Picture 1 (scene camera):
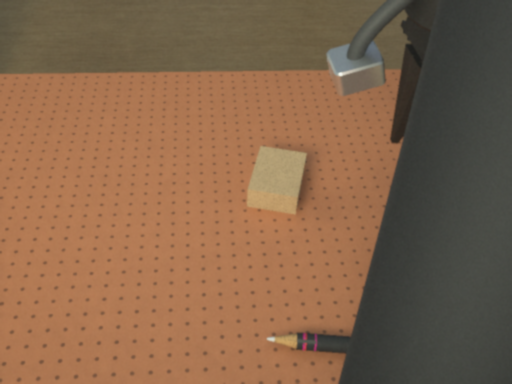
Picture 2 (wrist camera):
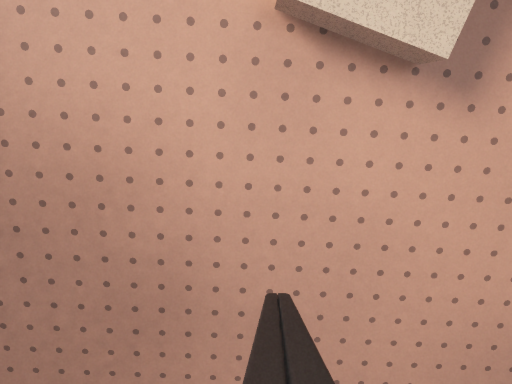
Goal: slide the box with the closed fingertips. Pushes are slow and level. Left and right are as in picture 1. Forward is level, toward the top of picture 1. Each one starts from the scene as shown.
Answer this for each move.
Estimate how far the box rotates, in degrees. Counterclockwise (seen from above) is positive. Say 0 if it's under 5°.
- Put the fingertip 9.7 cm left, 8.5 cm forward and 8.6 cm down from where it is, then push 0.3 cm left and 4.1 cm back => 0
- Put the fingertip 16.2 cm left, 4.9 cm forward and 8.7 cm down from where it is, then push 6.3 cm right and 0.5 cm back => -31
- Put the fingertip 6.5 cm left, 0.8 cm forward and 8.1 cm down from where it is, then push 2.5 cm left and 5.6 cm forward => 26
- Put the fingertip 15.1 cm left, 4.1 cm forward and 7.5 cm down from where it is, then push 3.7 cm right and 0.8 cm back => 0
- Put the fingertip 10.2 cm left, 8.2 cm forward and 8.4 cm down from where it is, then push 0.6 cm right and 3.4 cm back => -7
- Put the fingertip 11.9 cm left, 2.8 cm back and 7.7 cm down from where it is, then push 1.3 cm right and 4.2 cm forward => 0
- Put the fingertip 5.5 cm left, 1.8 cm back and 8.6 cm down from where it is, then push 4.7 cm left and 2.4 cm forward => -26
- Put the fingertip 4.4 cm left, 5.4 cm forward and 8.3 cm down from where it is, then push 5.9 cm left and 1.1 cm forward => 35
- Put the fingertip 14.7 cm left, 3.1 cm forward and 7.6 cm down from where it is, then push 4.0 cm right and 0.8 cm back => 23
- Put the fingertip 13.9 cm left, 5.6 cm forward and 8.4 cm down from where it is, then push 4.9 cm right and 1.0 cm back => -44
